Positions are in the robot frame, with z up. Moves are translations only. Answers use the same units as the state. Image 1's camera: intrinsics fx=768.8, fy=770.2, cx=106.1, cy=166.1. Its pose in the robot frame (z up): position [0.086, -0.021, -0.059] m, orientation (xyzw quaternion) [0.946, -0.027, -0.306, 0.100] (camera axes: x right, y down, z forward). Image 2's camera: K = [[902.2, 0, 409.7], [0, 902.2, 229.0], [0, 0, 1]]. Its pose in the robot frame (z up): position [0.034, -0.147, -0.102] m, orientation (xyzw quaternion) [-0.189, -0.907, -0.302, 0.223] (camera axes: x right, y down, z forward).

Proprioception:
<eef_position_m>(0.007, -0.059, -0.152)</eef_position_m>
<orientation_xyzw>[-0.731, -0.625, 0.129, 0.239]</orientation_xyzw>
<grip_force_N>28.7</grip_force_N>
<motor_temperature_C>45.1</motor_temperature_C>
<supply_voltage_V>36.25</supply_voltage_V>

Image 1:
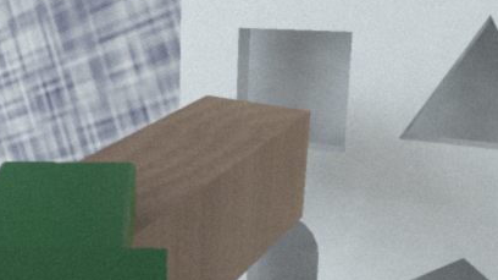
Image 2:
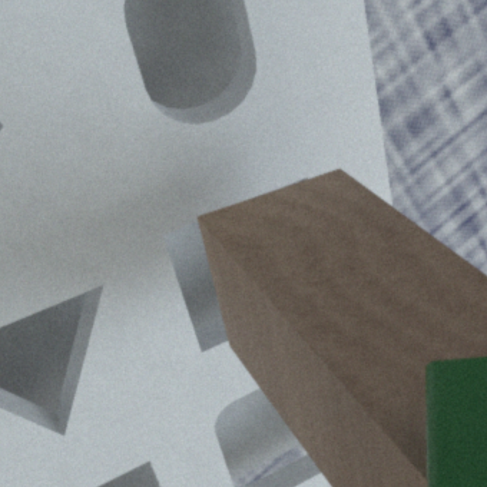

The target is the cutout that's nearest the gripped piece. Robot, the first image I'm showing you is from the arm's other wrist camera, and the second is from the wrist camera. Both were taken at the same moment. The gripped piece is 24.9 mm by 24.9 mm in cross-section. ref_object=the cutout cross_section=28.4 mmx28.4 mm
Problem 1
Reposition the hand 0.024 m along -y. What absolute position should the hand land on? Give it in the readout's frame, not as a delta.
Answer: (0.007, -0.083, -0.152)
